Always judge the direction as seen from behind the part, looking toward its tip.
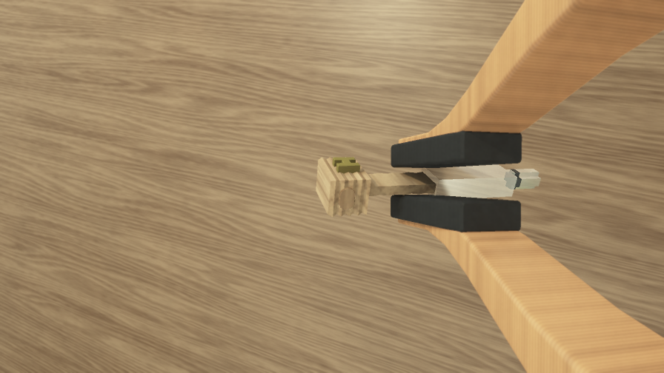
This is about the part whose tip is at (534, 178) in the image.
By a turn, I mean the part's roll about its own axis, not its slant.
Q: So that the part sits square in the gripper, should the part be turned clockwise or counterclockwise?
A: Counterclockwise
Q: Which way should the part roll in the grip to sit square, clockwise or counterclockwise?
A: Counterclockwise
